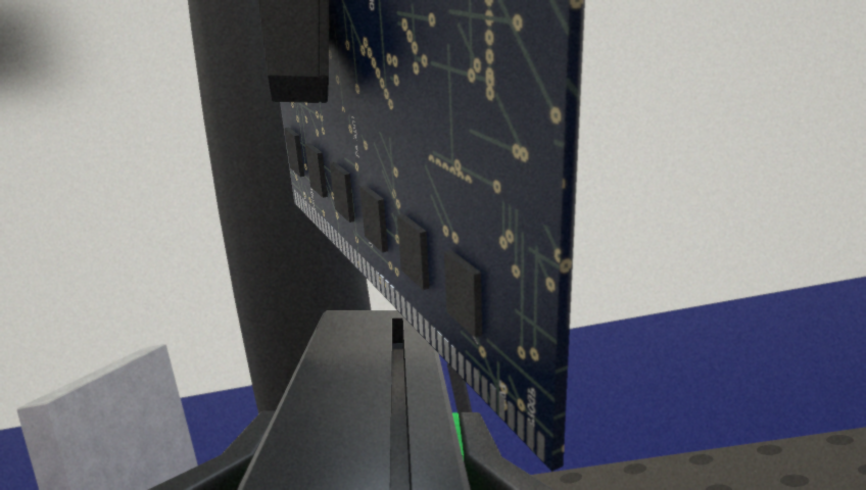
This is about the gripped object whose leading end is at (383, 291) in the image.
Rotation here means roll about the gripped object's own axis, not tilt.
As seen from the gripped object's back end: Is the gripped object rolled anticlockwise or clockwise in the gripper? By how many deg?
anticlockwise, 18°
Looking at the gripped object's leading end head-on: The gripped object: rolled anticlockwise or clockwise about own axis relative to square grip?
clockwise
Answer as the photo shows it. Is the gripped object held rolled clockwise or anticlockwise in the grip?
anticlockwise
